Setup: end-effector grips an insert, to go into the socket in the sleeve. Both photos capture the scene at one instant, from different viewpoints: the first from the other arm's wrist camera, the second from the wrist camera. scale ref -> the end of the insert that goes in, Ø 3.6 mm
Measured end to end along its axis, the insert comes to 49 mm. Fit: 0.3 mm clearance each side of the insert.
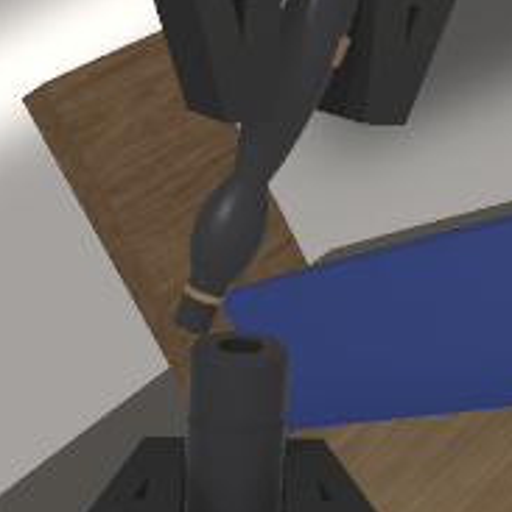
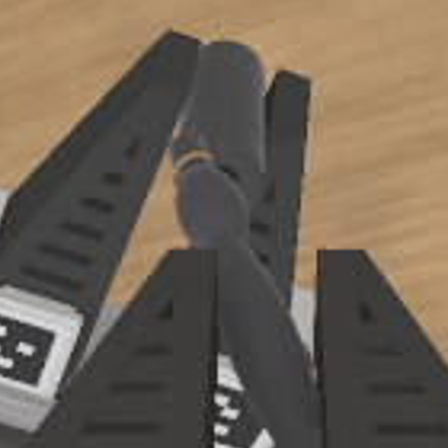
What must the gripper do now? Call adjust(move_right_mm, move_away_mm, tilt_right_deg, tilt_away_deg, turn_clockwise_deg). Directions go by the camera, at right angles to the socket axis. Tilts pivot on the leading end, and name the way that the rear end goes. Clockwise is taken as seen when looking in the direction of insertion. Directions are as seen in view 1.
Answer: adjust(4.4, -3.1, -19, 3, 0)
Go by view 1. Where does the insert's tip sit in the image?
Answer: (190, 325)
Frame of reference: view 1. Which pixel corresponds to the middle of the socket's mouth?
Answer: (240, 346)
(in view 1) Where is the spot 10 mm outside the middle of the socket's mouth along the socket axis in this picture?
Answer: (244, 234)
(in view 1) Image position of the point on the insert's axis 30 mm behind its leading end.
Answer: (318, 11)
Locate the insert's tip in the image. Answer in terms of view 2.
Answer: (185, 146)
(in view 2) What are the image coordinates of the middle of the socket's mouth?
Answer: (218, 182)
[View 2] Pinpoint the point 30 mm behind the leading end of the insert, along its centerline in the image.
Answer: (278, 381)
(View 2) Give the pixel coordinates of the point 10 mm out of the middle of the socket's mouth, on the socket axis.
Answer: (215, 241)
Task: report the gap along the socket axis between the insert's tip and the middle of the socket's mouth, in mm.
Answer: 0.7 mm
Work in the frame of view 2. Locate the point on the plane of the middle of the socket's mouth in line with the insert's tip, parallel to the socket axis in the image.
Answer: (186, 143)
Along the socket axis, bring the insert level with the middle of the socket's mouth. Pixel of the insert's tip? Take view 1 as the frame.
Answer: (190, 333)
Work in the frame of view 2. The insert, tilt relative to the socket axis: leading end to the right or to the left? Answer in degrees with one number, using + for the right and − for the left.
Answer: -18
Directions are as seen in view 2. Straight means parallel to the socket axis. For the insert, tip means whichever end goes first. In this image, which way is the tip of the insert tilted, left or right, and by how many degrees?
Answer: Left, 18 degrees
